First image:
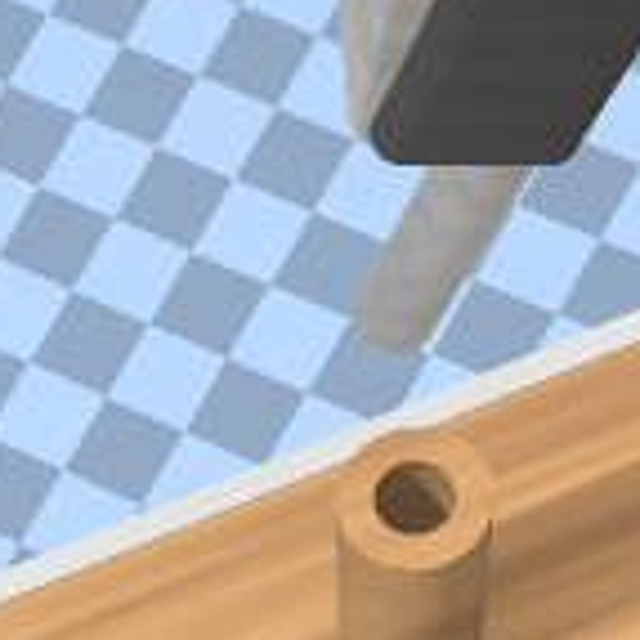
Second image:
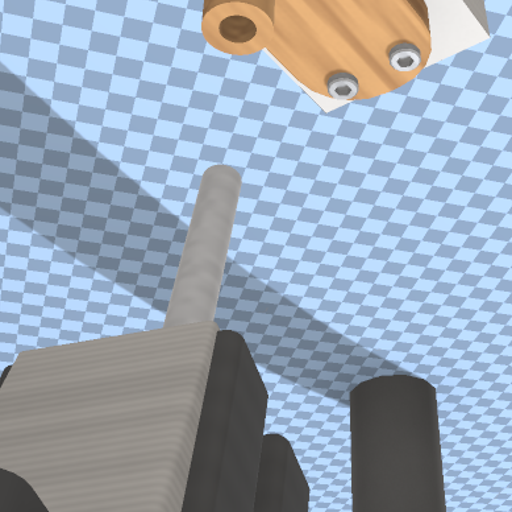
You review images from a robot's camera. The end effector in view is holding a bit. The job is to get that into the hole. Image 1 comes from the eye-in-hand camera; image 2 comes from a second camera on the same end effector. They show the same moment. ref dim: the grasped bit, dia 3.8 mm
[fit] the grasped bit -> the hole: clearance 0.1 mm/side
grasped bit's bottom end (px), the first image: (392, 318)
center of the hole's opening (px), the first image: (414, 497)
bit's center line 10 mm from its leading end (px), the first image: (454, 213)
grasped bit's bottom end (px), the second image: (222, 177)
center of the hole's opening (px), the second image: (237, 29)
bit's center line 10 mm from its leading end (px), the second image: (206, 247)
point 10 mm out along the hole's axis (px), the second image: (232, 97)
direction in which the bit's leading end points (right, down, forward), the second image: [0.00, -0.57, 0.82]
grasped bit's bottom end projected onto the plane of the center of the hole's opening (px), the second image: (233, 38)
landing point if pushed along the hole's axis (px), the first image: (390, 483)
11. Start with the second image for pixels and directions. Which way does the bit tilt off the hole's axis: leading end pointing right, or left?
right
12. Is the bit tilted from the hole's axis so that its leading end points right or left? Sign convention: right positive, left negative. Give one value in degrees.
5
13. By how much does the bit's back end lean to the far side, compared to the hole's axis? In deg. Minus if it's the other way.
-13
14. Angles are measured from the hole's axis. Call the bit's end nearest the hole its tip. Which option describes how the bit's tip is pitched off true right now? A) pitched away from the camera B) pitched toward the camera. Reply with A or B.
A
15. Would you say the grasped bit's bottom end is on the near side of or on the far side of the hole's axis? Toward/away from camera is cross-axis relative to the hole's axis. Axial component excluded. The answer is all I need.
far side
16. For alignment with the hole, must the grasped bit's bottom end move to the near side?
yes
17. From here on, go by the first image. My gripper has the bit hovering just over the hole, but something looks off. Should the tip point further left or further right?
Further right.
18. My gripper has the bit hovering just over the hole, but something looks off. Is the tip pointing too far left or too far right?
Too far left.
